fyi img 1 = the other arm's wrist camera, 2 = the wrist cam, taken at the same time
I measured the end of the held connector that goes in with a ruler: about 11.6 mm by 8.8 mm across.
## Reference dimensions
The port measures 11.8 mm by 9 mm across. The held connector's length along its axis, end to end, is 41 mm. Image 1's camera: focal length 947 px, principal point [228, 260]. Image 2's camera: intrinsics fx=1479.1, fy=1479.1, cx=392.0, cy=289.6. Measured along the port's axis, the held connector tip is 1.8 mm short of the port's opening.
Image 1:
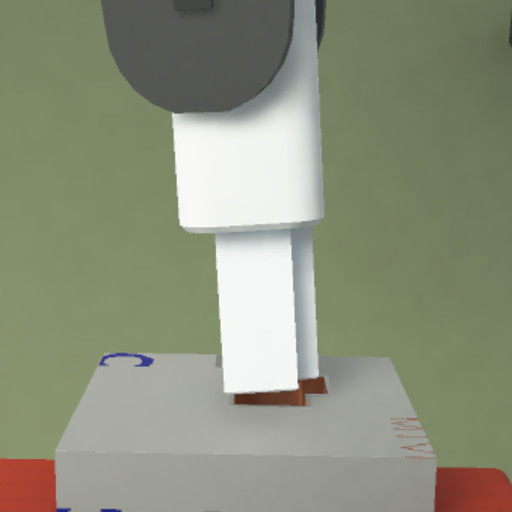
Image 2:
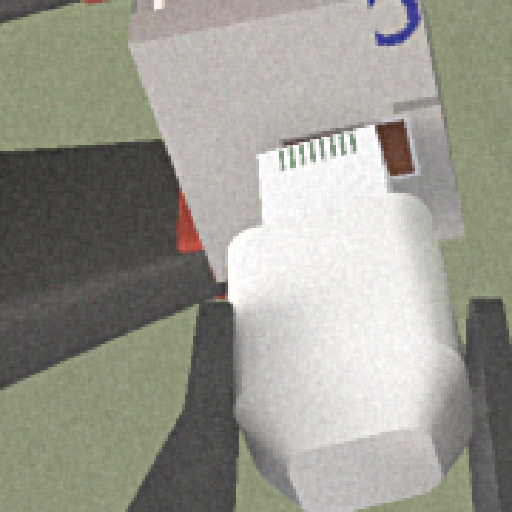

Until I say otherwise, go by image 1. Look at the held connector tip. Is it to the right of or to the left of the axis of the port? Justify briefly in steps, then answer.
Leading end at [258, 375], port at [269, 384]
Gap along the axis ≈ 1.8 mm
Pushed straight in, it lands at [258, 393]
Its miss has a component of 10.6 px left
Scale that way ≈ 10.27 px/mm
Offset = 10.6 / 10.27 = 1.0 mm
So: Left
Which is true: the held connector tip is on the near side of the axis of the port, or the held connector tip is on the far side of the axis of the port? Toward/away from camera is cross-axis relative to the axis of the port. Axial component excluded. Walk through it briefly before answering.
Image 1: leading end at [258, 375], port at [269, 384]
Image 2: leading end at [324, 165], port at [351, 157]
Let g be the gap along the axis, d the offset away from image 1's camera, and s the offset to the right in image 1
s ≈ -1.0 mm
In image 1 it looks 0.8 mm out along the axis: 0.94 g + 0.33 d = 0.8
In image 2 it looks -2.7 mm across the axis (right is positive): 0.99 d + 0.11 s = -2.7
Solving: g = 1.8 mm, d = -2.6 mm
So: Near side
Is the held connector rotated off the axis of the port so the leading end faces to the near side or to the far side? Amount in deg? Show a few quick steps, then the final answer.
If it were straight, the held connector would be seen about 71° from end-on
It's seen about 74° from end-on
Its tail end leans 74 - 71 = 3° to the far side, so its leading end points to the near side
So: Near side, 3 degrees
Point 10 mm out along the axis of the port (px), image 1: [271, 285]
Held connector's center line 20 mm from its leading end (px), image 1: [246, 165]
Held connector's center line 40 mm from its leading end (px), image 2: [364, 462]
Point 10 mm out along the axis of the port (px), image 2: [357, 224]
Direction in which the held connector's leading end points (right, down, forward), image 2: [-0.11, -0.64, 0.76]
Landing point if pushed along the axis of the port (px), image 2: [323, 153]
